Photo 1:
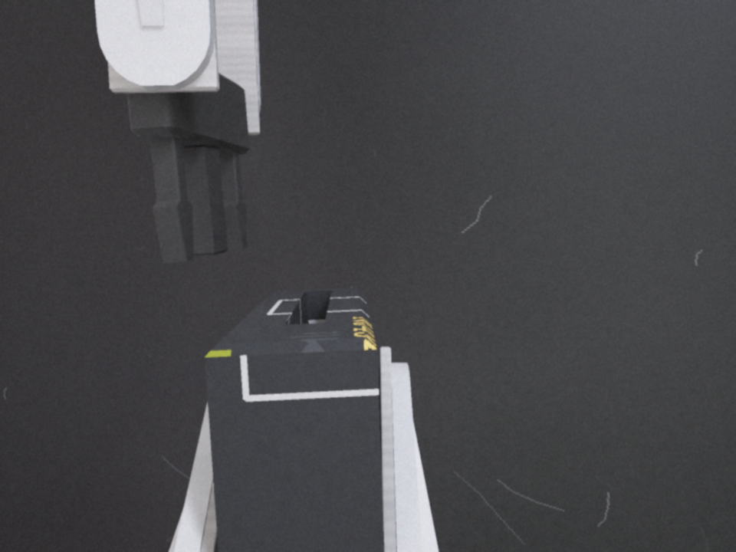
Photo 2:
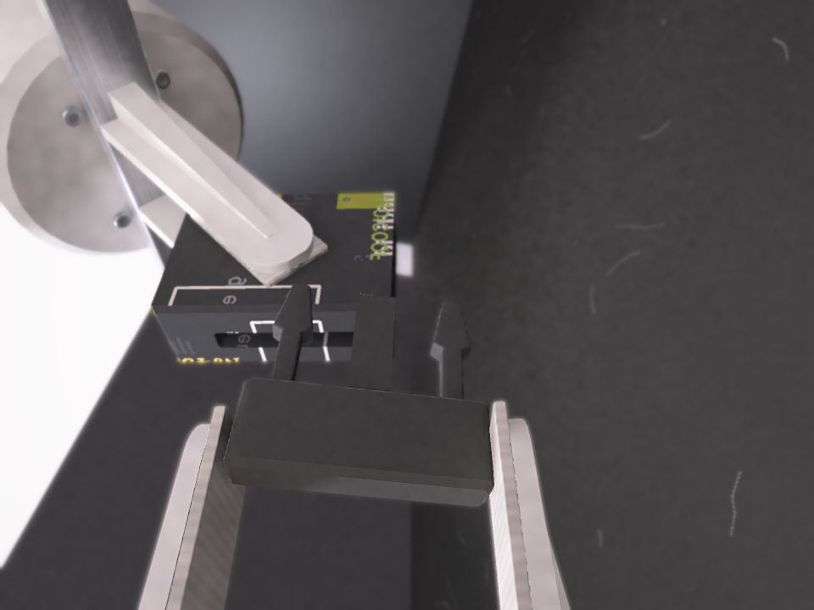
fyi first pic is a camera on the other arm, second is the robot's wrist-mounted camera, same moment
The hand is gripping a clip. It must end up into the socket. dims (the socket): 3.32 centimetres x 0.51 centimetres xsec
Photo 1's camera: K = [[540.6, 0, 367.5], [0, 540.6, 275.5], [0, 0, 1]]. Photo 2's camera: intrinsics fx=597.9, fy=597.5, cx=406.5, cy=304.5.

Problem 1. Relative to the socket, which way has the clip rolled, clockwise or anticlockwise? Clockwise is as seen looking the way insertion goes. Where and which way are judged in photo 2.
clockwise

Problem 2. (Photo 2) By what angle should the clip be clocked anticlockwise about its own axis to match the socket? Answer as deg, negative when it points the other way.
10

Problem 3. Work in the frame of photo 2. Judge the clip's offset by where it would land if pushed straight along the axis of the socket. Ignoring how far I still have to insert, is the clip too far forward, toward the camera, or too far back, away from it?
It's too far forward.

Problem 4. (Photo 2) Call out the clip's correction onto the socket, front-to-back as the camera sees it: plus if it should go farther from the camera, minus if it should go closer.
+23 mm

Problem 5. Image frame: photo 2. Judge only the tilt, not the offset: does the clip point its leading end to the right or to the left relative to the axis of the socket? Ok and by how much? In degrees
2° right

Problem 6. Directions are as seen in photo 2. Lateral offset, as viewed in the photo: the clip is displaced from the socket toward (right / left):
Right

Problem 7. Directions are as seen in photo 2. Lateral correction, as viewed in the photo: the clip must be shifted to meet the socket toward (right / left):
Left

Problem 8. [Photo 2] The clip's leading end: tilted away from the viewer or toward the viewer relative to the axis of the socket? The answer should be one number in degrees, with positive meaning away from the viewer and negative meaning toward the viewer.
1

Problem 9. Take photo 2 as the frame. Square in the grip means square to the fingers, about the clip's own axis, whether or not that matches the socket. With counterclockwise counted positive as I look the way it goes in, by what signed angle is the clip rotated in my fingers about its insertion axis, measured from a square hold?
-10°

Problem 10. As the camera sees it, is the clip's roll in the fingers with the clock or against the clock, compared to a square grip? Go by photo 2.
with the clock
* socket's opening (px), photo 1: (312, 304)
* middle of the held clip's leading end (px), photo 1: (210, 254)
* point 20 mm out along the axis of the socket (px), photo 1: (306, 176)
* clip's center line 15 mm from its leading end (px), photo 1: (203, 173)
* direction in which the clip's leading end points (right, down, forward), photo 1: [0.06, 0.99, 0.13]
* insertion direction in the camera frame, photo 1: [0.04, 0.99, 0.10]
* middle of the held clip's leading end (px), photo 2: (376, 302)
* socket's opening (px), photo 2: (295, 339)
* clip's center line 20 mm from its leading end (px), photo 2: (367, 398)
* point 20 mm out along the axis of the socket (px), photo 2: (281, 424)
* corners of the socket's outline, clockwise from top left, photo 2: (212, 333), (374, 331), (375, 346), (219, 348)
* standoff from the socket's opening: 8 mm
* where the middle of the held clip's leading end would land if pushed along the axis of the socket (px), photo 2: (378, 270)
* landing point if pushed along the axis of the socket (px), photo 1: (213, 294)
